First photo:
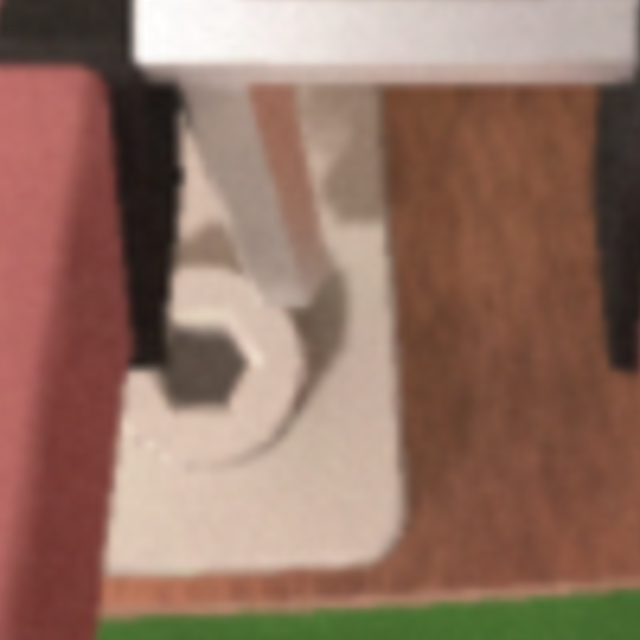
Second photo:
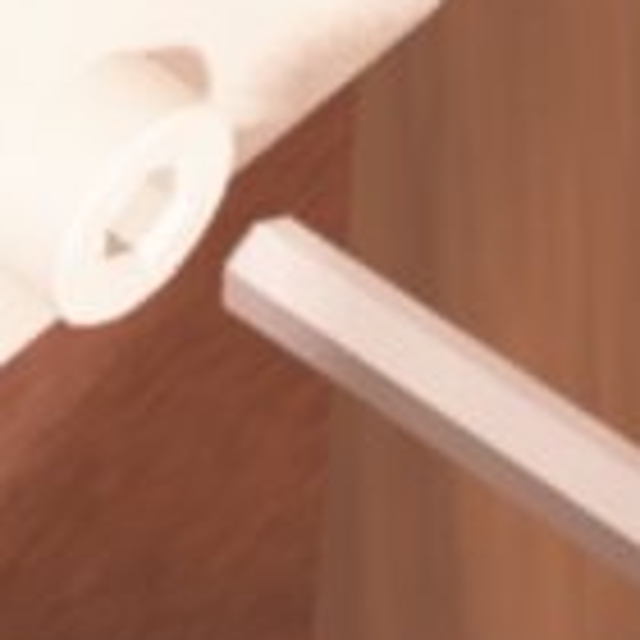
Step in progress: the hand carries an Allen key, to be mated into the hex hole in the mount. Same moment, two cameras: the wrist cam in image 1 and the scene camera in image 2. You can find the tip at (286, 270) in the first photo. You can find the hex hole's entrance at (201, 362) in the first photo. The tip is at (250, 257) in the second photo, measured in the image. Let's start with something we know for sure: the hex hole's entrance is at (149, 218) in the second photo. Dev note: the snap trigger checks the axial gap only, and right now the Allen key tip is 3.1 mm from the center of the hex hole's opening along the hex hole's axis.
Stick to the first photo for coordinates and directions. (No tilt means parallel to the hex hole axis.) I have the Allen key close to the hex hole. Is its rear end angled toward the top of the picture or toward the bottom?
Top
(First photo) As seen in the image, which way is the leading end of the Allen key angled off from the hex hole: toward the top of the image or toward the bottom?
bottom
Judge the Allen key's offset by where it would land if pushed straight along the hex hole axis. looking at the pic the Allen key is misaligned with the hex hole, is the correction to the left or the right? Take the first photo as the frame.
to the left
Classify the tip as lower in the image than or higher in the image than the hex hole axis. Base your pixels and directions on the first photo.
Higher
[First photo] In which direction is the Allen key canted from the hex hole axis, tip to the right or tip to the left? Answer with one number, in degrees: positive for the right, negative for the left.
+1
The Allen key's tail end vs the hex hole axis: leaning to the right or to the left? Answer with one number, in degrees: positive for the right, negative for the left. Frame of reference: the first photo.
-1
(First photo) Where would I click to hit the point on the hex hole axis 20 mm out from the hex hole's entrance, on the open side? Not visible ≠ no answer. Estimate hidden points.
(179, 325)
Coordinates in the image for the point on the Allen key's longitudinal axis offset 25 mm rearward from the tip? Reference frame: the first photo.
(264, 198)
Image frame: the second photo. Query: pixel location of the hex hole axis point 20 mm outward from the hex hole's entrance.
(377, 385)
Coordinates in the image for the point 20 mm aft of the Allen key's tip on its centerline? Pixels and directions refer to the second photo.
(483, 412)
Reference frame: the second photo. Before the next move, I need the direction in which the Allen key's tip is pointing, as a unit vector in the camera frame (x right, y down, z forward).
[-0.74, -0.48, 0.47]
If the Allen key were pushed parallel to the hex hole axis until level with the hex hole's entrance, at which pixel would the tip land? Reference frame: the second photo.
(216, 232)
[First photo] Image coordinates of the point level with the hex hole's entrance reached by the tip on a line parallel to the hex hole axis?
(287, 276)
